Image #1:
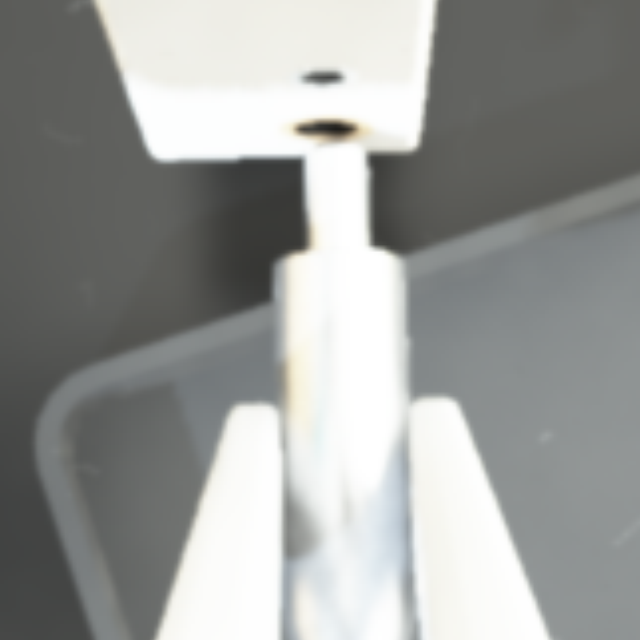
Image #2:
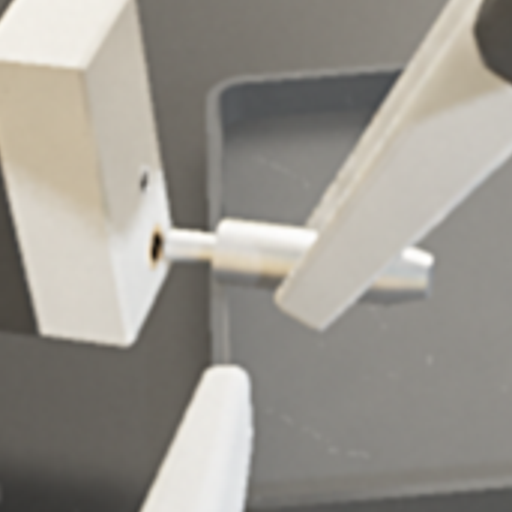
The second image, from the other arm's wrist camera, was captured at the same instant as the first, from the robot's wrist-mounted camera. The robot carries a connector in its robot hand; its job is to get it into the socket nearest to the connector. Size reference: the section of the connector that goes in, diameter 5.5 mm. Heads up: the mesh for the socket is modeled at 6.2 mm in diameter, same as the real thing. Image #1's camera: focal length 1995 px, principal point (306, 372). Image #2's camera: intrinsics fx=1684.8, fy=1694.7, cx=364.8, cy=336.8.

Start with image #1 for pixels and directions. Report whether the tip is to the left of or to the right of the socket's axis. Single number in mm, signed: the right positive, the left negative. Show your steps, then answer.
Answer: Tip at (335, 146), socket at (325, 128)
Gap along the axis ≈ 1.7 mm
Pushed straight in, it lands at (335, 128)
Its miss has a component of 9.4 px to the right
Scale that way ≈ 11.0 px/mm
Offset = 9.4 / 11.0 = 0.9 mm
Answer: +0.9
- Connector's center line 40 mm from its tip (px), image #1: (348, 588)
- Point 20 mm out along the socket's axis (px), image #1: (331, 344)
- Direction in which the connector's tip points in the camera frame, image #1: [-0.03, -0.99, 0.16]
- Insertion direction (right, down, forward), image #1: [-0.03, -0.99, 0.16]
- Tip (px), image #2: (165, 244)
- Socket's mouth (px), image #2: (155, 246)
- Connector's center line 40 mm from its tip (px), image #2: (377, 271)
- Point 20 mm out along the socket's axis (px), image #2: (260, 259)
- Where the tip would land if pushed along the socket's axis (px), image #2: (156, 243)
